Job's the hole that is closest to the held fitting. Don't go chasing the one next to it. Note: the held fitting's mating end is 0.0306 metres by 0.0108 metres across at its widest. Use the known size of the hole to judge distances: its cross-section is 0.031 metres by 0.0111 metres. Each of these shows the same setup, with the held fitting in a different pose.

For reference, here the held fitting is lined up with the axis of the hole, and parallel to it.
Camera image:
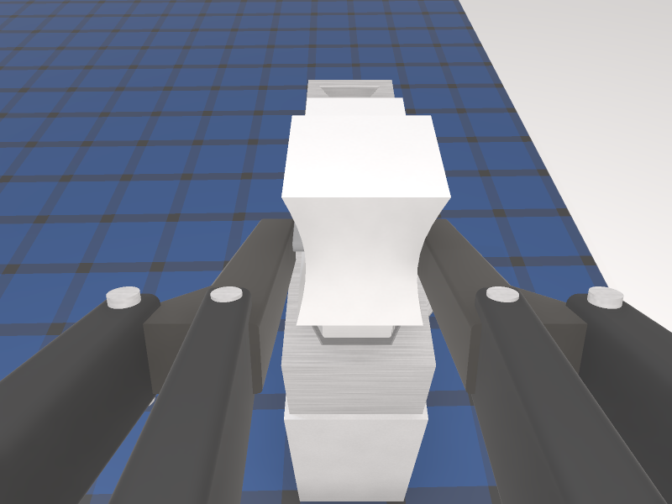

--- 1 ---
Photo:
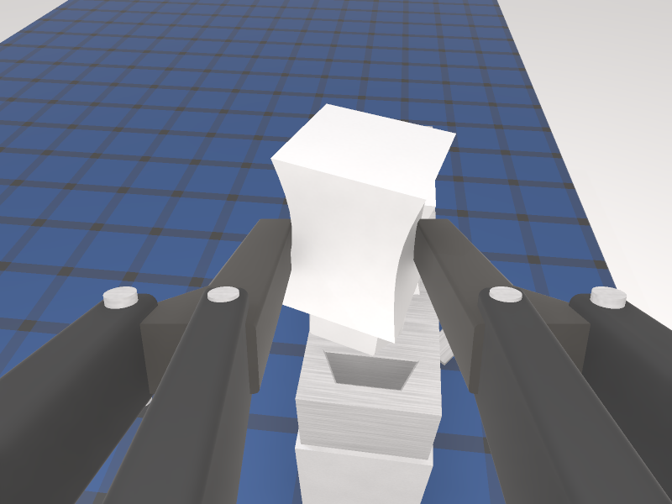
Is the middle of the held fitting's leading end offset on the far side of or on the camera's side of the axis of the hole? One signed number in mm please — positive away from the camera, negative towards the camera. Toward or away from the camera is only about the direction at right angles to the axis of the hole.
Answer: 0.6
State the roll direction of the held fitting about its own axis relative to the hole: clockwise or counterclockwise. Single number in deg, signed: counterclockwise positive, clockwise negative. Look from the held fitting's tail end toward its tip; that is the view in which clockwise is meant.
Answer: -14
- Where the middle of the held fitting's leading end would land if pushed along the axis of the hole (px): (346, 367)
